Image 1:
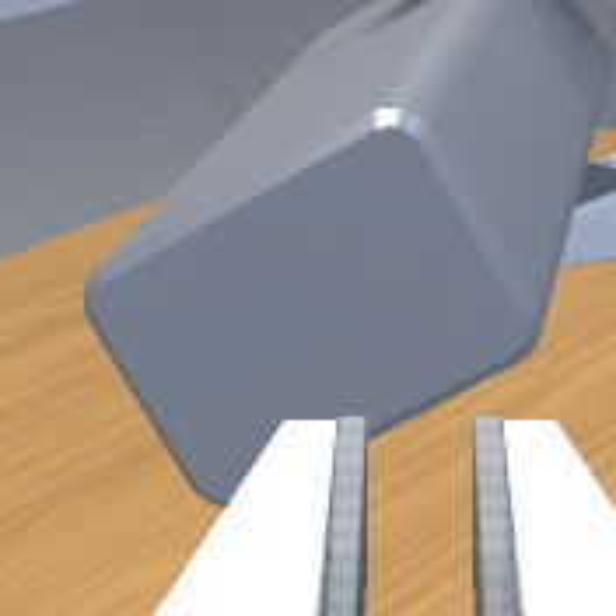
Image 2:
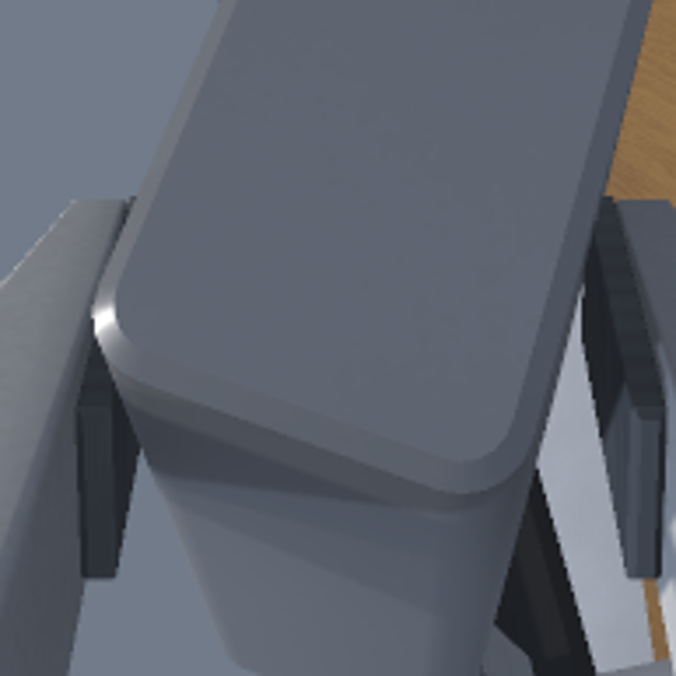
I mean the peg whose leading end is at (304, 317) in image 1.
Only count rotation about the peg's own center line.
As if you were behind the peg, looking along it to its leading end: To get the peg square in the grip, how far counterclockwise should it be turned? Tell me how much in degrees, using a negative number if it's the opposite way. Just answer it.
19
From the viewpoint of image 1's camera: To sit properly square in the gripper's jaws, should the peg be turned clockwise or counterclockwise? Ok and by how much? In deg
19° clockwise
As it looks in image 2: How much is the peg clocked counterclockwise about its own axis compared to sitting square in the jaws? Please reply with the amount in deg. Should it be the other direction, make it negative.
-19
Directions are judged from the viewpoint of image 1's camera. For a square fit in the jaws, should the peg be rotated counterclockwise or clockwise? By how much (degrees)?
19° clockwise
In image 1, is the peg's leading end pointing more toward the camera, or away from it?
Toward
